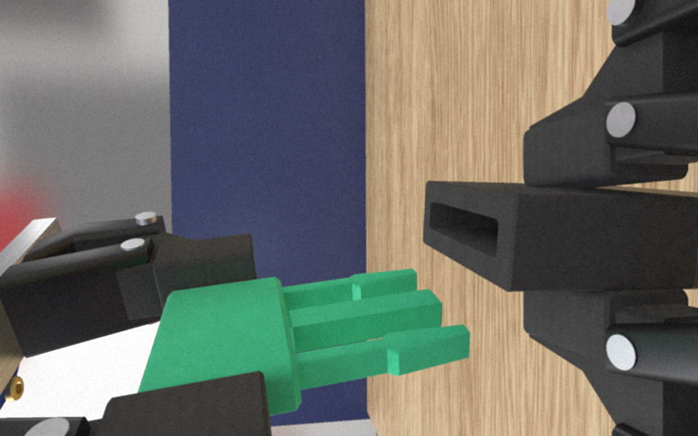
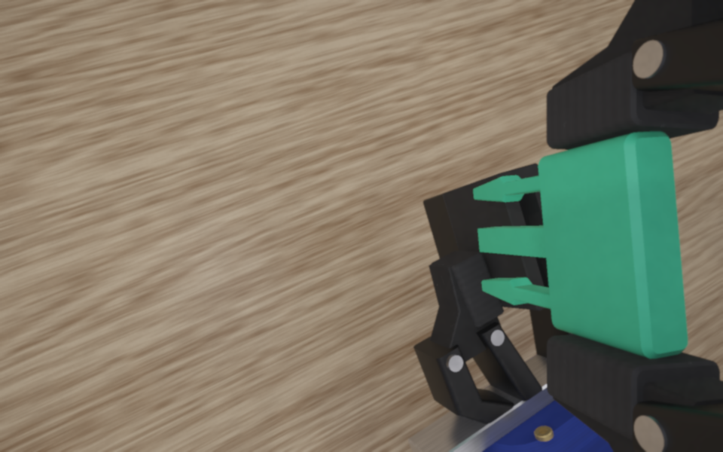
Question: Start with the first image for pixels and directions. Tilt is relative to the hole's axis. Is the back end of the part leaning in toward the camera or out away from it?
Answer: toward
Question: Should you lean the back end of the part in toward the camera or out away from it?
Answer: away
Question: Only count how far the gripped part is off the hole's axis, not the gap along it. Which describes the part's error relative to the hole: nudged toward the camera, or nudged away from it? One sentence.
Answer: It's nudged away from the camera.
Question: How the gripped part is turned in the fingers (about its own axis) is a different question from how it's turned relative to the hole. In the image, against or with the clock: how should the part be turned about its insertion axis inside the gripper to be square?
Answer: with the clock
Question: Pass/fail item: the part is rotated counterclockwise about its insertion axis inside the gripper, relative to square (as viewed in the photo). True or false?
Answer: True
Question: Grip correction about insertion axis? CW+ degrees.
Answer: +6°
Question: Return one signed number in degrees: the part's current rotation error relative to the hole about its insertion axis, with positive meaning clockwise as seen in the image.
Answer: 10
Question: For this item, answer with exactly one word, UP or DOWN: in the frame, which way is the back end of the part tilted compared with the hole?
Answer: DOWN
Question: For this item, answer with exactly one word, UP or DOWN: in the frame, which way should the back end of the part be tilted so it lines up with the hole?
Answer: UP
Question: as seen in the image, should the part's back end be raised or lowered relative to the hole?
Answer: it should be raised.
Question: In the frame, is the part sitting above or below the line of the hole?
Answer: Below
